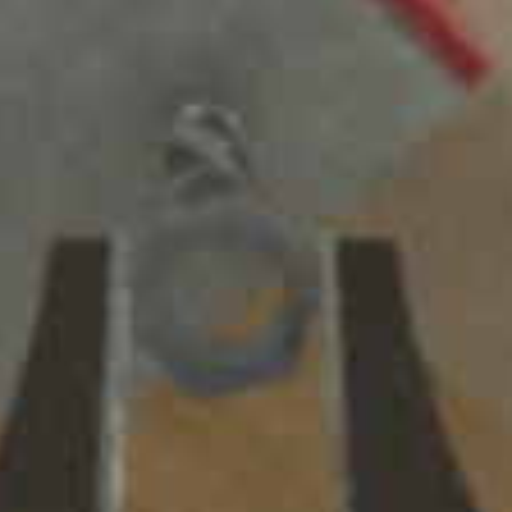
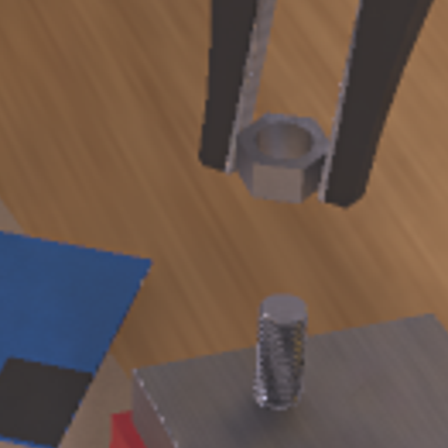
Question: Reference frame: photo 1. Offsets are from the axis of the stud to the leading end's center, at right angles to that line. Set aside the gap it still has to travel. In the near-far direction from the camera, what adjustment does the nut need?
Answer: Move it farther from the camera.
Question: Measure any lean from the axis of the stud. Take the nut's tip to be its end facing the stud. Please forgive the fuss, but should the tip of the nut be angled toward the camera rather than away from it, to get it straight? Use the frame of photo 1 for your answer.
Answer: Yes
